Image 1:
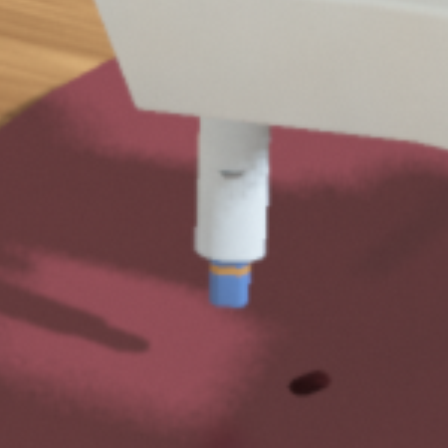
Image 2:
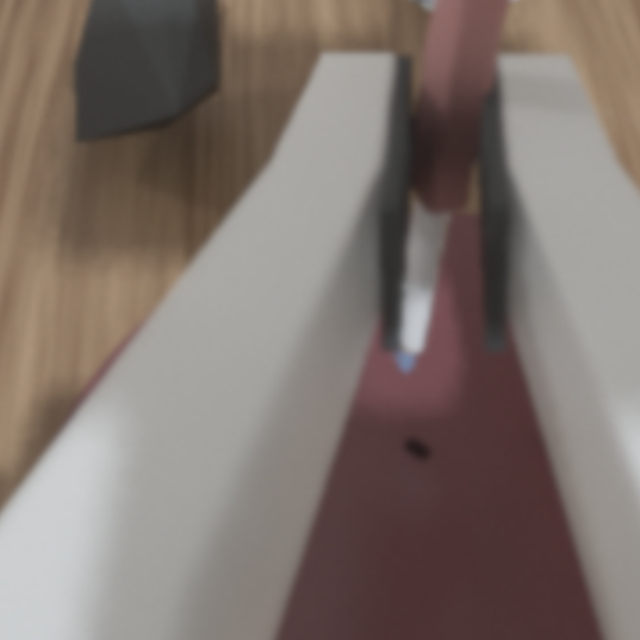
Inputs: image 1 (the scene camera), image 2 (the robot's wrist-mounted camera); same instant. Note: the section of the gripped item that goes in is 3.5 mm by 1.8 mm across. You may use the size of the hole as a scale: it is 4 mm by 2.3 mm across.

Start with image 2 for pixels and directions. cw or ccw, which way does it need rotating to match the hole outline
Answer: ccw

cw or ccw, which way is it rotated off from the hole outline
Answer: cw

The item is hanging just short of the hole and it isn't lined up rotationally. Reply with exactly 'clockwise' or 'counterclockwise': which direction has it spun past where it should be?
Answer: clockwise

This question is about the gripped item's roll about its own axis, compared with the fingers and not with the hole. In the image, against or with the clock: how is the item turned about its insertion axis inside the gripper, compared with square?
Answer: against the clock

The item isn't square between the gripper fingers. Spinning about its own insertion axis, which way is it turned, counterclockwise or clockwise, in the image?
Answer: counterclockwise

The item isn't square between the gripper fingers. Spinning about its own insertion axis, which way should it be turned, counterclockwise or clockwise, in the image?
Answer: clockwise

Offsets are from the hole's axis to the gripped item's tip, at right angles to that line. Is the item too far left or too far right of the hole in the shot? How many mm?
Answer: Left, 1.4 mm

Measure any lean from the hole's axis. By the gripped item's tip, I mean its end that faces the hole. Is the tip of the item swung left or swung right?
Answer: It's swung left.

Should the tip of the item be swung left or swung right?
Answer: It should be swung right.

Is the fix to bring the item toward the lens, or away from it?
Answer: Toward the lens, 7.7 mm.

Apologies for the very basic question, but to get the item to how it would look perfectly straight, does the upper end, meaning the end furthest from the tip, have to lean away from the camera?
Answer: No
